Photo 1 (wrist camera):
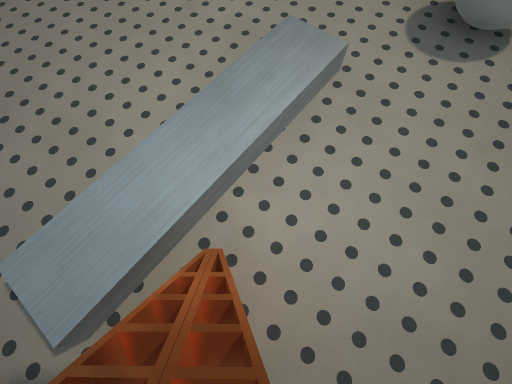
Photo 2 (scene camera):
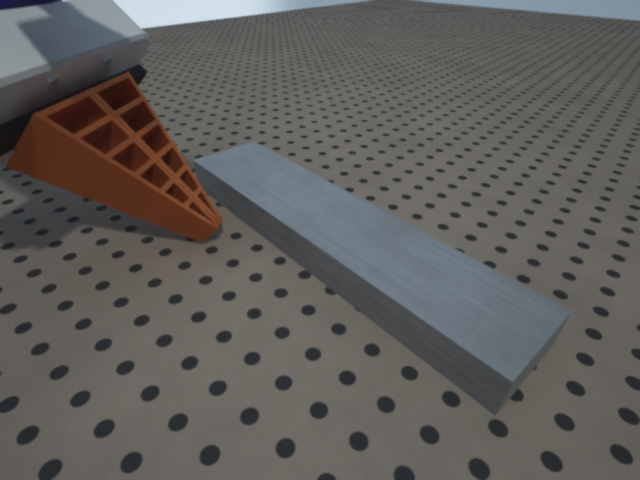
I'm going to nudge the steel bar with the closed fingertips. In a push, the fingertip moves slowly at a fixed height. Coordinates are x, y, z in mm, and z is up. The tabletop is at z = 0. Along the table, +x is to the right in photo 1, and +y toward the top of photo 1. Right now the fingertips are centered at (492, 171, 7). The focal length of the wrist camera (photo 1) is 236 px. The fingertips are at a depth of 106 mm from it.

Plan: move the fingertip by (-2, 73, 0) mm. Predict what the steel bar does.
It slides along with almost no turn.
